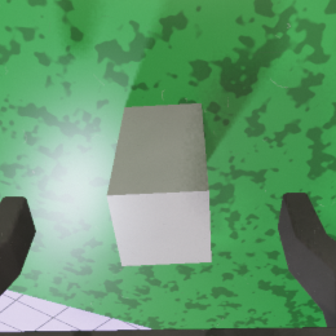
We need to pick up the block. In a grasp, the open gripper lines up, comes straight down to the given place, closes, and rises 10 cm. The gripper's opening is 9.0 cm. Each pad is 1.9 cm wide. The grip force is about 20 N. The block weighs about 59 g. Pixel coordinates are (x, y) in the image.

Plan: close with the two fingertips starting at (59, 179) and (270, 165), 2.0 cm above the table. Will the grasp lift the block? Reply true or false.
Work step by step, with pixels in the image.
Way in: clear.
The fingers overlap it by 3.4 cm from their tips.
Width at the pads: 3.3 cm
Once gripped, the pads press on it head-on.
Weight: about 59 g
Center of mass: (164, 178), 0.3 cm horizontally from the middle of where it's gripped
The pads can hold that.
Answer: true
